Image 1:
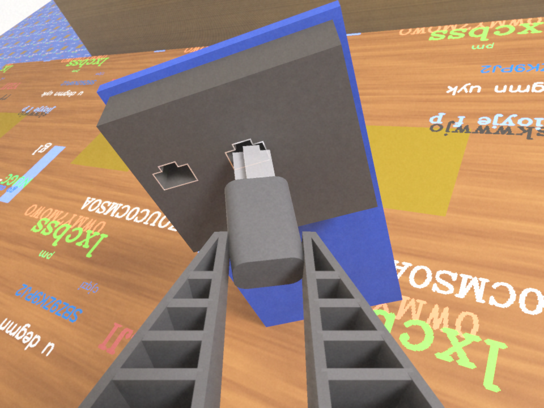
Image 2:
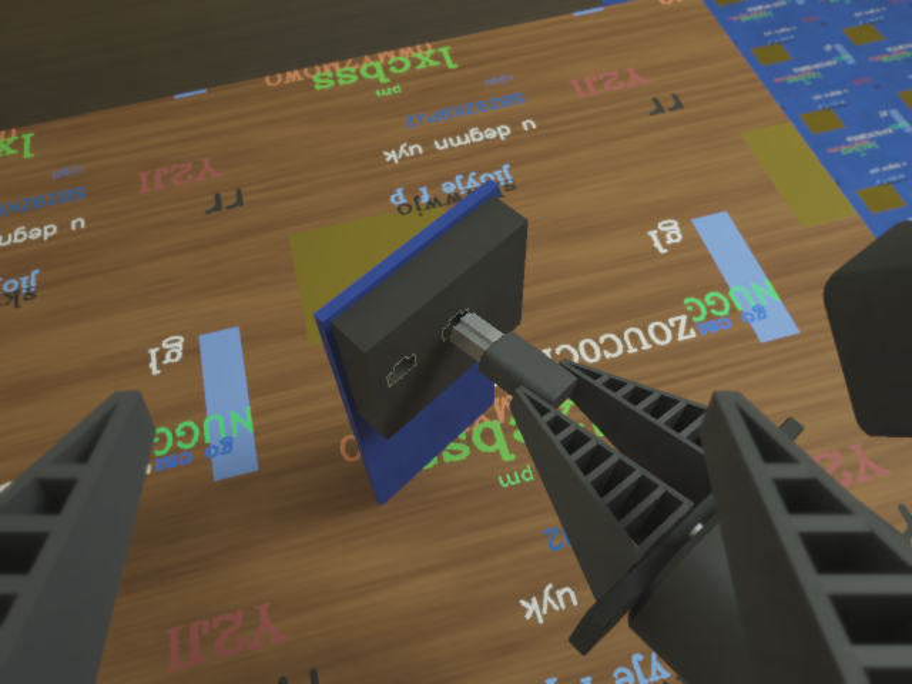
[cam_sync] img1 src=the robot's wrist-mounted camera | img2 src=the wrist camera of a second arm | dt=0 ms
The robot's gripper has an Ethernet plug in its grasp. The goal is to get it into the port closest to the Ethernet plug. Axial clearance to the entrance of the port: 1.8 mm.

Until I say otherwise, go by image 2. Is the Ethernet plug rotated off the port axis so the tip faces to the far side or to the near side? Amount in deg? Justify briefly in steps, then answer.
If it were straight, the Ethernet plug would be seen about 66° from end-on
It's seen about 71° from end-on
Its back end leans 71 - 66 = 5° to the far side, so its tip points to the near side
Final answer: Near side, 5°
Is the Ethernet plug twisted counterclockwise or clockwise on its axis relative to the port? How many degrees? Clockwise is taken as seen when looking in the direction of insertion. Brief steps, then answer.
Across its tip, its midline runs from (451, 333) to (471, 319)
Matched to the port, that would run from (450, 337) to (471, 315)
So it's rolled about 19° clockwise
Final answer: Clockwise, 19°
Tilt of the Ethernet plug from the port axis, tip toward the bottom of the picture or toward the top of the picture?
Down
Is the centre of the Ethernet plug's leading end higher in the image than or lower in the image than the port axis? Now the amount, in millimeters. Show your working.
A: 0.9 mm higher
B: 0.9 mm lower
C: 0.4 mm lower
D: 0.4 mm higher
Tip at (461, 326), port at (455, 325)
Gap along the axis ≈ 1.8 mm
Pushed straight in, it lands at (457, 323)
Its miss has a component of 2.6 px toward the top of the picture
Scale that way ≈ 2.83 px/mm
Offset = 2.6 / 2.83 = 0.9 mm
Final answer: A
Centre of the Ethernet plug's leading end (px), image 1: (251, 159)
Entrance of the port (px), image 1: (248, 156)
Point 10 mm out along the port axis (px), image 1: (248, 176)
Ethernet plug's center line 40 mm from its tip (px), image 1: (266, 261)
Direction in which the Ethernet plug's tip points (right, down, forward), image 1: [-0.13, -0.71, 0.69]
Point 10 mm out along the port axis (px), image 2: (475, 341)
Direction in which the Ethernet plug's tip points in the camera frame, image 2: [-0.75, -0.56, 0.34]
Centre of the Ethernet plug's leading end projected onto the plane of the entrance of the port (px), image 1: (251, 155)
